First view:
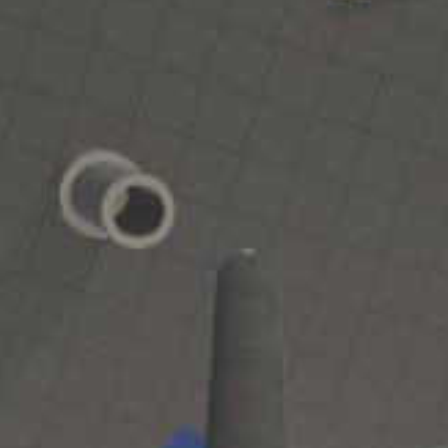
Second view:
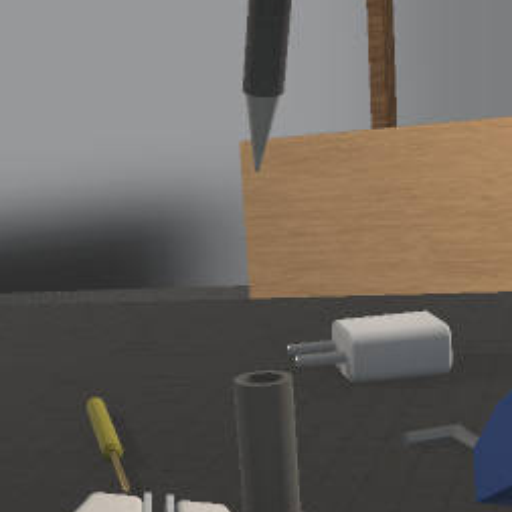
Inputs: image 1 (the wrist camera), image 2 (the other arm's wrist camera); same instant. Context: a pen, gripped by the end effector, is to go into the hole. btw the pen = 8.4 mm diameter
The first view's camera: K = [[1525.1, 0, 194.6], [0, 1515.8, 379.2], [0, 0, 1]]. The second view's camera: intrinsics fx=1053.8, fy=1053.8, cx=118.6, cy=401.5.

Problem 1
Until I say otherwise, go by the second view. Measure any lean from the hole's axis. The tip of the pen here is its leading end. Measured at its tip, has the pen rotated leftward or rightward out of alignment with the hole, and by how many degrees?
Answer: Leftward, 7.8°

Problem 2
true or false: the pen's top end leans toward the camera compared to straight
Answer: true

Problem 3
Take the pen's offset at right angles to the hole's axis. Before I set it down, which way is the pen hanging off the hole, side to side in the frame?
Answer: Right

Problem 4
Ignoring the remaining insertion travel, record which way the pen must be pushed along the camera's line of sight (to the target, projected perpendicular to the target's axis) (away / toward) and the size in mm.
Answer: Toward, 6.9 mm
